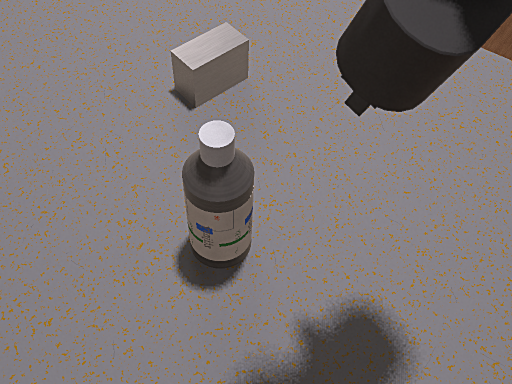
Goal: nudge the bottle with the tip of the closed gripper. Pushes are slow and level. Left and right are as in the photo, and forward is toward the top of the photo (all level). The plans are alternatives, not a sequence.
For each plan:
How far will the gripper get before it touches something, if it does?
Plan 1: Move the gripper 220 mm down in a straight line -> All the way
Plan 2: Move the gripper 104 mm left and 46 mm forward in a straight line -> All the way
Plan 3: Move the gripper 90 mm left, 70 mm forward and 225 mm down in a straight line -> About 154 mm
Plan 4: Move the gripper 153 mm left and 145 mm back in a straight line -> All the way
